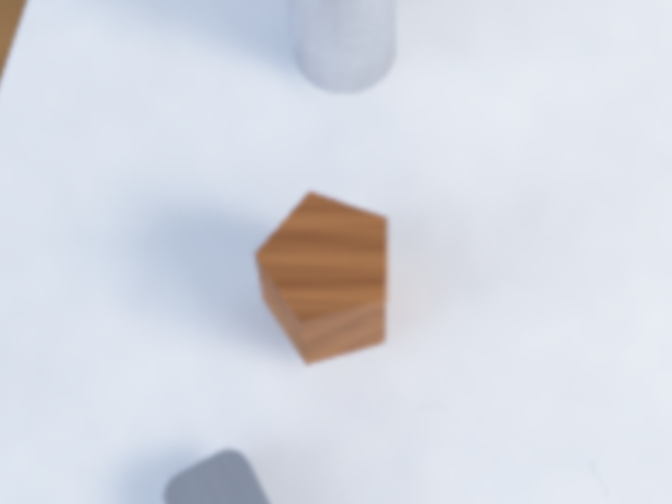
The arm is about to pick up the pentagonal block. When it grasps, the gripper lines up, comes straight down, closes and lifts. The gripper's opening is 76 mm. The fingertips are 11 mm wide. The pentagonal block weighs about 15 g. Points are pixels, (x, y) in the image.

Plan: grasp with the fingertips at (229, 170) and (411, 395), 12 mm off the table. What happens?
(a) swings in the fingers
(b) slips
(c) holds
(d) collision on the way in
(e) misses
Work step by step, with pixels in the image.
Way in: clear.
The fingers overlap it by 22 mm from their tips.
Width at the pads: 32 mm
Once gripped, the pads press on it about 20° from head-on.
Weight: about 15 g
Center of mass: (329, 279), 1 mm horizontally from the middle of where it's gripped
The pads can hold that.
Answer: c
